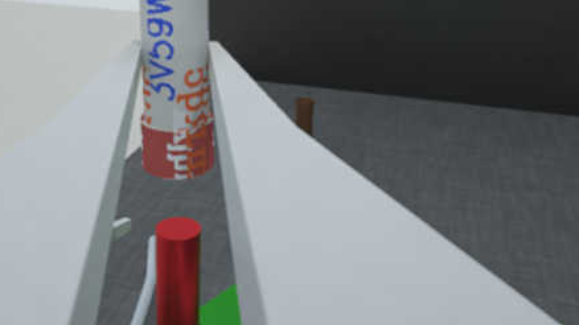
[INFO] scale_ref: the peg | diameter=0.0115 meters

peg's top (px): (178, 228)
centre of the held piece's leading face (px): (178, 163)
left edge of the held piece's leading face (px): (142, 165)
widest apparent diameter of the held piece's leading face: 71 px
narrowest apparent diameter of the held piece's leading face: 31 px
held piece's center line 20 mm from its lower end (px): (176, 80)
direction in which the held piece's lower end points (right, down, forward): [0.01, 0.97, 0.25]
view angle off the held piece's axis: 64.4 degrees
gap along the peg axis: 23.3 mm
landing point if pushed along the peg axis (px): (177, 256)
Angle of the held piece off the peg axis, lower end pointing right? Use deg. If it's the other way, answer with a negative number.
+1.8
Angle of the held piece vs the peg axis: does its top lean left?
yes
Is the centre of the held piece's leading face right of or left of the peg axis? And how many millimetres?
0.1 mm left
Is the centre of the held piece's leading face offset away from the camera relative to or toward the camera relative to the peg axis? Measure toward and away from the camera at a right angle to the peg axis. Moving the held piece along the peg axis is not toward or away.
toward
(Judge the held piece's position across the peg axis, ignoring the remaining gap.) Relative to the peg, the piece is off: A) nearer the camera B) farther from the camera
A
